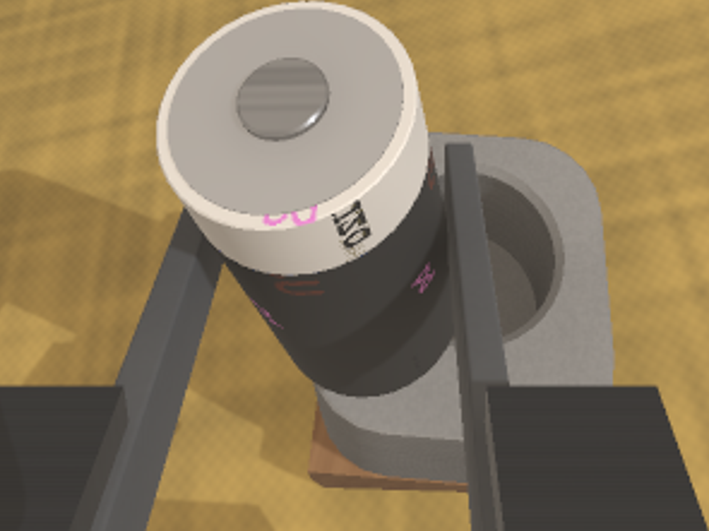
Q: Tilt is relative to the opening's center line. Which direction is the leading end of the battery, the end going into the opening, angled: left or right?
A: right

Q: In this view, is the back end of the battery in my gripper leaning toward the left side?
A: Yes

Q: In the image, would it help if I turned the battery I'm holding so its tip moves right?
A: No

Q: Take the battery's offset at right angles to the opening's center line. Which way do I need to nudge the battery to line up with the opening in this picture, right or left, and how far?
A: Right, 14.2 mm

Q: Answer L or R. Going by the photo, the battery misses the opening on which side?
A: L

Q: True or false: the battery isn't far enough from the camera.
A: True
